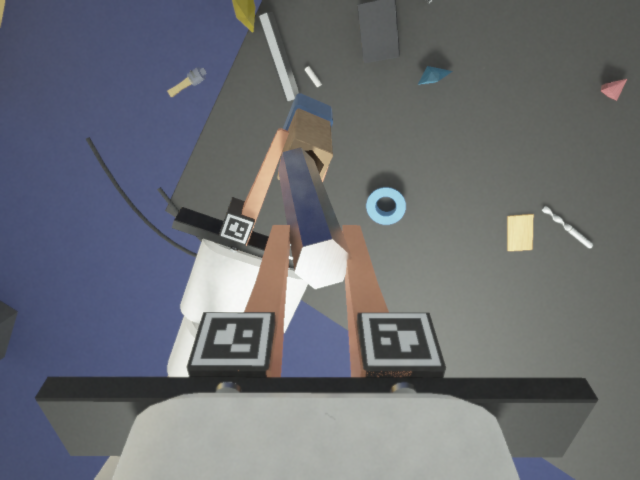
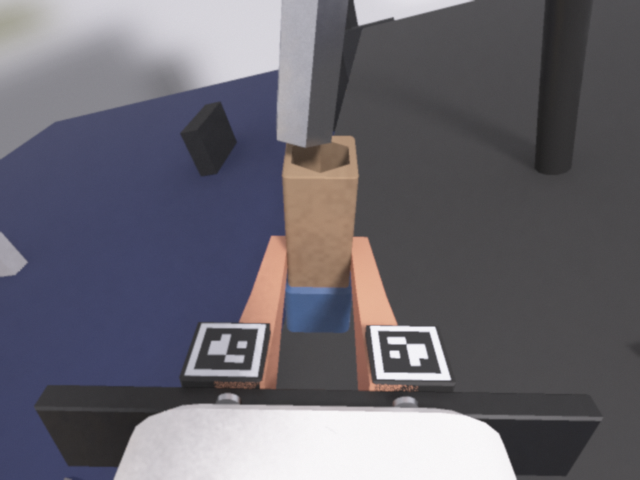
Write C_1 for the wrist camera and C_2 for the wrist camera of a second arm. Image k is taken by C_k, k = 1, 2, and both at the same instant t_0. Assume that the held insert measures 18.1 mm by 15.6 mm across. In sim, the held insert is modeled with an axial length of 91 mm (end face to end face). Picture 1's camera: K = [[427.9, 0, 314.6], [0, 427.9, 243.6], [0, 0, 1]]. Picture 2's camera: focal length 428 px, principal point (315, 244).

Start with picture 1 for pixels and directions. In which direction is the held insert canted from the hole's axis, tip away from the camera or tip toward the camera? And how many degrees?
away, 6 degrees

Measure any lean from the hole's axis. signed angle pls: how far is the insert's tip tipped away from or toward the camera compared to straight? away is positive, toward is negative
+6°

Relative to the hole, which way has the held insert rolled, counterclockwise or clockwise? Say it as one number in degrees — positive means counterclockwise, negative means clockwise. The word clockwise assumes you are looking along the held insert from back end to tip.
6

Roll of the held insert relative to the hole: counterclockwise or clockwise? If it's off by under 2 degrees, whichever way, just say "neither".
counterclockwise

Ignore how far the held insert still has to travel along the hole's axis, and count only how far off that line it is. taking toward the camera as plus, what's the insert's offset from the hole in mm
+3 mm

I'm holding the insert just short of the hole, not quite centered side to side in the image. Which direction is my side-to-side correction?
Rightward.

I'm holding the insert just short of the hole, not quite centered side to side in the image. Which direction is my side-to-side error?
Leftward.

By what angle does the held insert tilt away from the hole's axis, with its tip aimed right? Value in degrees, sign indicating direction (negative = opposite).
-7

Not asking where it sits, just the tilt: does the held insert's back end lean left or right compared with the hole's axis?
right

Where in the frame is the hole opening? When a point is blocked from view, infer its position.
(304, 166)

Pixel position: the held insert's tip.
(295, 164)

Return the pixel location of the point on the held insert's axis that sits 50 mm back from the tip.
(307, 207)

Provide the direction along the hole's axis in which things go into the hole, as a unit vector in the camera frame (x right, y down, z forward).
[0.00, -0.58, 0.82]

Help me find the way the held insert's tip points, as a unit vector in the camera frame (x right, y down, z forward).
[-0.13, -0.49, 0.86]

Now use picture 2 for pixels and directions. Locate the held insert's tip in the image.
(303, 135)

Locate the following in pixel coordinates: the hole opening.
(320, 154)

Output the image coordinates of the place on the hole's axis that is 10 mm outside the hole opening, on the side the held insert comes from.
(321, 123)

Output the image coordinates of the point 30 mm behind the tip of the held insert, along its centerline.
(312, 21)

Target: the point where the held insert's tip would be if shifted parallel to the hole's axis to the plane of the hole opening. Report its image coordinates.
(303, 151)

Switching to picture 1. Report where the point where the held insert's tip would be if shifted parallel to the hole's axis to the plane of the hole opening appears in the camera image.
(296, 160)

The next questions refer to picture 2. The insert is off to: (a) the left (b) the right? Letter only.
a
